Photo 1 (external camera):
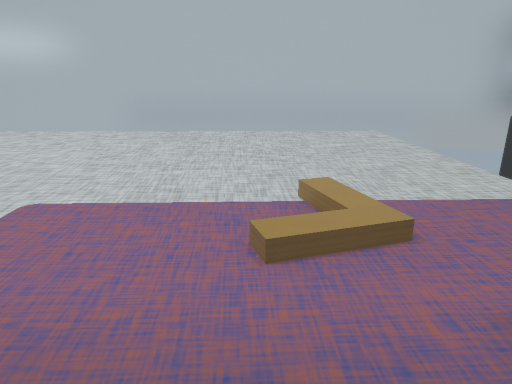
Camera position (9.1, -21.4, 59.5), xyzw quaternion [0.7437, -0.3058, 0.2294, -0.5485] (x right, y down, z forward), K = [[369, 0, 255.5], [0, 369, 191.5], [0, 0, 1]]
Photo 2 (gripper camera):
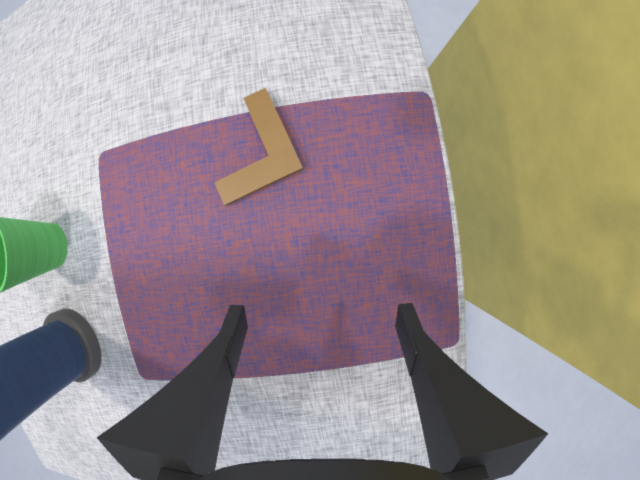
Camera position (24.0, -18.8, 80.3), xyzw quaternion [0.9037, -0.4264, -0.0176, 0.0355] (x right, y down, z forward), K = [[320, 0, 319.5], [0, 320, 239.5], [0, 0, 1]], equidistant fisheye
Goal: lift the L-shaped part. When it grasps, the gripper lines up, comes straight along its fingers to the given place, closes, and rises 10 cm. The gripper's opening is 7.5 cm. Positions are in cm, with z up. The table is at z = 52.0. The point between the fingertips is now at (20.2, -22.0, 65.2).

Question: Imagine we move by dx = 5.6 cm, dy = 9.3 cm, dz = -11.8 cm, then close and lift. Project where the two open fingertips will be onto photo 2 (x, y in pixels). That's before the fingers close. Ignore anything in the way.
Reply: (235, 155) and (322, 152)

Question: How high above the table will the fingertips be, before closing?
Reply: 1.5 cm

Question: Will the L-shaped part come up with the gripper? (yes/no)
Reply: no
